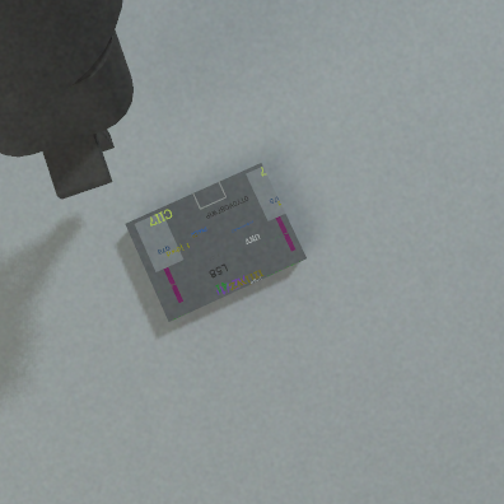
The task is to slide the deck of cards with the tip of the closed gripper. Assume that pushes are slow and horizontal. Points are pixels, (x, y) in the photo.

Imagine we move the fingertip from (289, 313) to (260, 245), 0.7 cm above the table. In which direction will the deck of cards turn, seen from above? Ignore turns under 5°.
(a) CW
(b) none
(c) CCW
c
